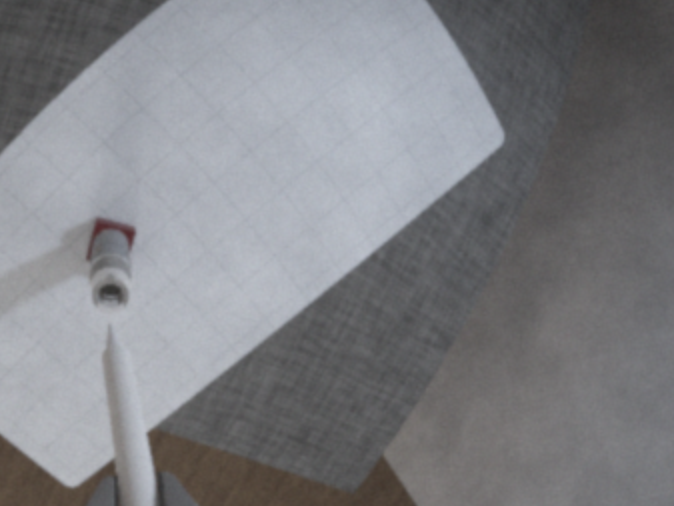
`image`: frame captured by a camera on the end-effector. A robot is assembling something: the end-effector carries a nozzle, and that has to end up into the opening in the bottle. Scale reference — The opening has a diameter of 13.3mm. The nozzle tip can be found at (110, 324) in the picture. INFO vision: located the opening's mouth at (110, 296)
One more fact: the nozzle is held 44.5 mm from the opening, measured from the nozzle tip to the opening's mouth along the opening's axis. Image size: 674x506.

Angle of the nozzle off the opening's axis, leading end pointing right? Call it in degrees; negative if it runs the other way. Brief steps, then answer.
Leading end at (110, 324)
50 mm back along its center line: (124, 405)
If it were straight, that would be at (109, 377)
The difference has a component of 14.9 px right
At about 2.98 px/mm, that's 14.9 / 2.98 = 5.0 mm
Its back end leans asin(5.0 / 50) = 6° that way, so its leading end points left
Final answer: -6

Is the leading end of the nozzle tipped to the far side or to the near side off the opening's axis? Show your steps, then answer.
Leading end at (110, 324)
50 mm back along its center line: (124, 405)
If it were straight, that would be at (109, 377)
The difference has a component of 29.4 px to the far side
At about 2.62 px/mm, that's 29.4 / 2.62 = 11.2 mm
Its back end leans asin(11.2 / 50) = 13° that way, so its leading end points to the near side
Final answer: near side
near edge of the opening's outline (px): (110, 283)
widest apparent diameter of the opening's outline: 26 px
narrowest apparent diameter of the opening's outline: 25 px
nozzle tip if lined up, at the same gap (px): (110, 327)
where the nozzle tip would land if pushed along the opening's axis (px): (110, 293)
